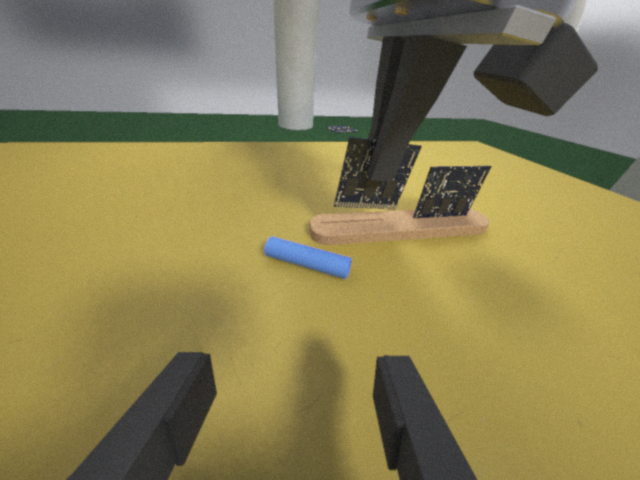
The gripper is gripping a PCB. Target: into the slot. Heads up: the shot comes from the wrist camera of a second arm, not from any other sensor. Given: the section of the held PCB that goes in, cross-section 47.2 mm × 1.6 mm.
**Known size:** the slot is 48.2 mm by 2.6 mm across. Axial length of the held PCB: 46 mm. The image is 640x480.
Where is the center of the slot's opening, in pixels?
(352, 221)
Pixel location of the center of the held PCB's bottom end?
(365, 207)
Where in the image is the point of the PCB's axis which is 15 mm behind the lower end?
(371, 188)
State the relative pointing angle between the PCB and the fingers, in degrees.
0°
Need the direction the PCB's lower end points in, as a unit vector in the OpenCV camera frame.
[-0.16, 0.76, 0.63]
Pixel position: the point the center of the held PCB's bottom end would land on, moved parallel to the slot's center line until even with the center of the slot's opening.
(362, 220)
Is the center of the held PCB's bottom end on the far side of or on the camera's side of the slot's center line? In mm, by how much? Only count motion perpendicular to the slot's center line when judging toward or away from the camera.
Far side, 3.1 mm
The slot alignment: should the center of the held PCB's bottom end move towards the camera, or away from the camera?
Towards
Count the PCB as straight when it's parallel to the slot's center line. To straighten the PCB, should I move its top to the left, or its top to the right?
Top to the left
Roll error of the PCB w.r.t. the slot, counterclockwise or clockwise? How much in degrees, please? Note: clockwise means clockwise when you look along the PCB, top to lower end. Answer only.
0°
